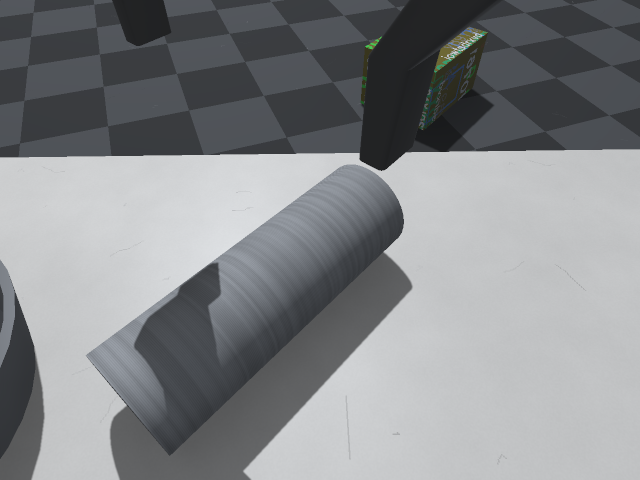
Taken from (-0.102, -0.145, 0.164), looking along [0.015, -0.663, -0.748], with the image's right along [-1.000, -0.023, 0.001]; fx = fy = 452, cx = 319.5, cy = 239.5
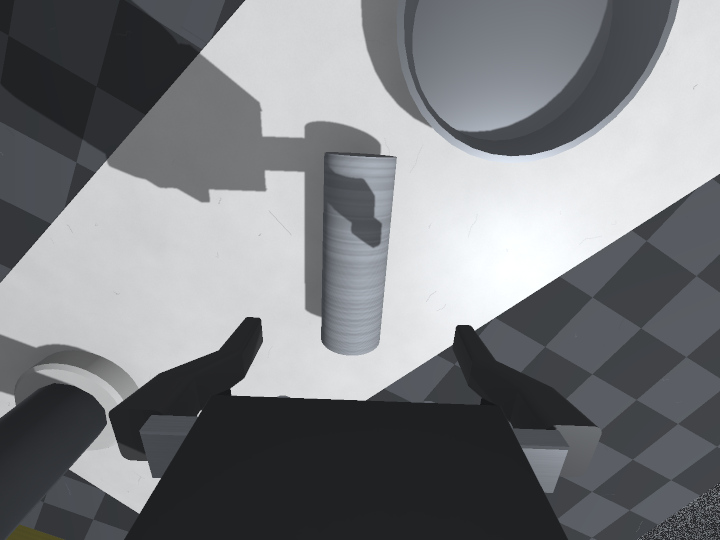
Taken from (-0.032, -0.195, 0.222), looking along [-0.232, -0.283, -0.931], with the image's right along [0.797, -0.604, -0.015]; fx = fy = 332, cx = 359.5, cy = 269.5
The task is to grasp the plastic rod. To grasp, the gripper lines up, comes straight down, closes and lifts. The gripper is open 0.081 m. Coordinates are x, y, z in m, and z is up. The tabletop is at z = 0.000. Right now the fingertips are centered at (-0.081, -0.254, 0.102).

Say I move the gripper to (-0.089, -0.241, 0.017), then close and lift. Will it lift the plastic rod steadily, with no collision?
Yes

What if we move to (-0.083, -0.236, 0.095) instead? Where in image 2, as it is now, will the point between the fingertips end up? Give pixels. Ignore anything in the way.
(328, 299)

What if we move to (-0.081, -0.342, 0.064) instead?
(448, 401)
